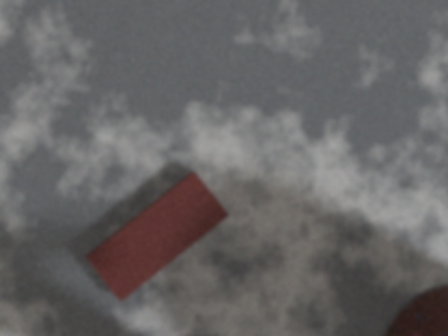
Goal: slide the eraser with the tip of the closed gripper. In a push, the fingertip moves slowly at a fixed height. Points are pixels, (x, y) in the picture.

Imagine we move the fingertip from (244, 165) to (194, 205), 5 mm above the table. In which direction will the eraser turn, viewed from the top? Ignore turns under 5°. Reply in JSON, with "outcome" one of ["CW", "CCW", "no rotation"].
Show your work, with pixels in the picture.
In the picture, it goes mostly left.
The center of mass is at (157, 235).
The push's line passes through the center of mass.
Pushing left, through the center of mass, slides it with almost no turn.
Answer: {"outcome": "no rotation"}
